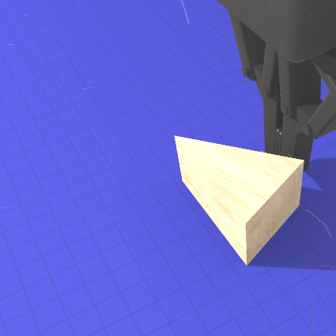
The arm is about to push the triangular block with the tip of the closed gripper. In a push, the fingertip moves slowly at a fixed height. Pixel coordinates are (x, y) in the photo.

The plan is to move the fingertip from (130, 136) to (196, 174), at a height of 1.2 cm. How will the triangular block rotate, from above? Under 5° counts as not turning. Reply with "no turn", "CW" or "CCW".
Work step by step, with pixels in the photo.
In the photo, it goes mostly right.
The center of mass is at (240, 194). Projected to the push's height, it's at (241, 199).
The push's line passes through the center of mass.
Pushing right, through the center of mass, slides it with almost no turn.
Answer: no turn
